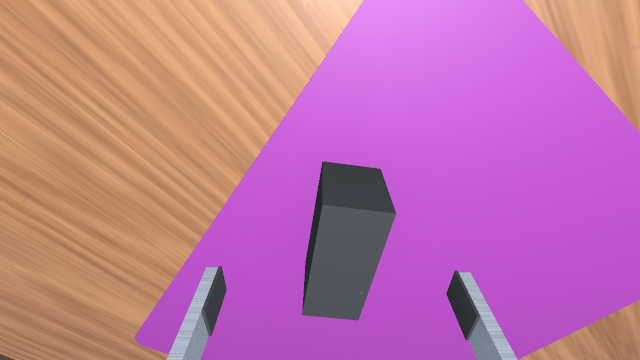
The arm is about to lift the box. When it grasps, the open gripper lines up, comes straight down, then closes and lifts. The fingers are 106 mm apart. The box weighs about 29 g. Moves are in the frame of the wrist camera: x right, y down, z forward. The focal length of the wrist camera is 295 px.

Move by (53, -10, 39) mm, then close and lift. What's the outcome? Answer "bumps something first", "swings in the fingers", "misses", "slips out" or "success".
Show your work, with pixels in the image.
Open fingertips: (333, 239) and (509, 243)
Their height above the table: 16 mm
Way in: a finger hits the box at (332, 283).
Answer: bumps something first
